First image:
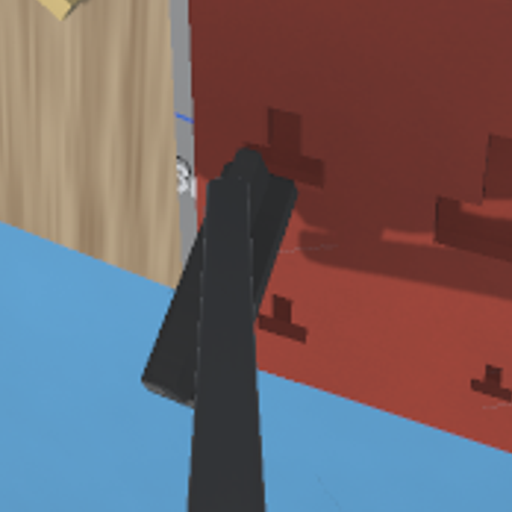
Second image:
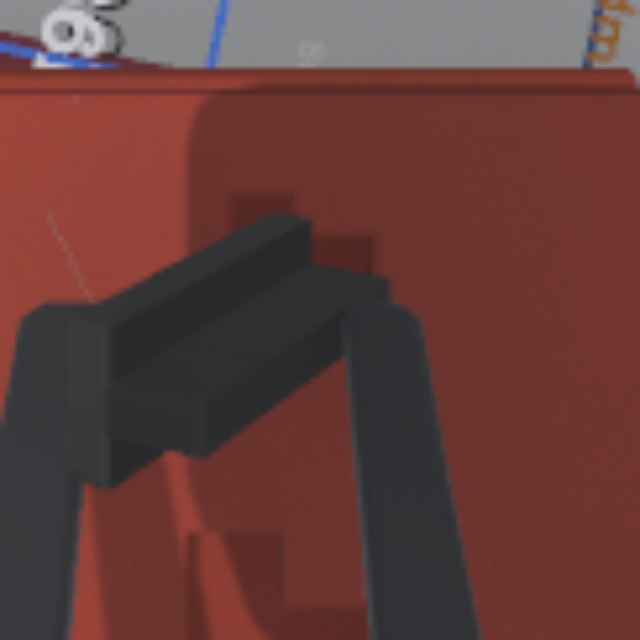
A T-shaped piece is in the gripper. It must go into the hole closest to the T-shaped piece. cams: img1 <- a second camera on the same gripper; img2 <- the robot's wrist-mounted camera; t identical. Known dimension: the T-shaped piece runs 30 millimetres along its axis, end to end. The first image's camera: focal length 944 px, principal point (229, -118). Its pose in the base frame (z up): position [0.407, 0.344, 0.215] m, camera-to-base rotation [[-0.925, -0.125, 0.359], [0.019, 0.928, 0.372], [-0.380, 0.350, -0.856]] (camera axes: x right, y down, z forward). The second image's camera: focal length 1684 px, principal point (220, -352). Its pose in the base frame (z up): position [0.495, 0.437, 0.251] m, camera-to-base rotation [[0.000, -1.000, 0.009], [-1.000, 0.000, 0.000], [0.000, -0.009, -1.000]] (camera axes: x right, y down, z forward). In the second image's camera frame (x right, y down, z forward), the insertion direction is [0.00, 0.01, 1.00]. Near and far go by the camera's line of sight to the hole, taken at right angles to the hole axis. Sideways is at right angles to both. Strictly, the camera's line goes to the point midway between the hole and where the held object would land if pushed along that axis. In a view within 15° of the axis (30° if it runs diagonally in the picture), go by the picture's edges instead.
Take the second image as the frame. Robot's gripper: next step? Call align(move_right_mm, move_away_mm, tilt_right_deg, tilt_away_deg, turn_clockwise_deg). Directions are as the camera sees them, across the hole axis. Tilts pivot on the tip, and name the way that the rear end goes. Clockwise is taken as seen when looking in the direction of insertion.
align(-2.2, 0.7, 29, 8, 0)
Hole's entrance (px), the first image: (282, 147)
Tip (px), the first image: (258, 164)
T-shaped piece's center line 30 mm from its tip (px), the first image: (173, 392)
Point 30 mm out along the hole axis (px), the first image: (197, 297)
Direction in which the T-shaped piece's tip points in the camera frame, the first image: [0.36, -0.76, 0.55]
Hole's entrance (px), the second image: (303, 267)
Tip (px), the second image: (333, 286)
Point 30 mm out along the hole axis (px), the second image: (326, 428)
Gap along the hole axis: 7 mm
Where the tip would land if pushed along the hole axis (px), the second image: (327, 255)
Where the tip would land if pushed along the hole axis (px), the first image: (275, 134)
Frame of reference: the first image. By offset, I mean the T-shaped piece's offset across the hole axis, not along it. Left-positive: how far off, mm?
2 mm
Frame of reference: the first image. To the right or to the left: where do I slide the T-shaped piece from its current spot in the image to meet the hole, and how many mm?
To the right, 2 mm
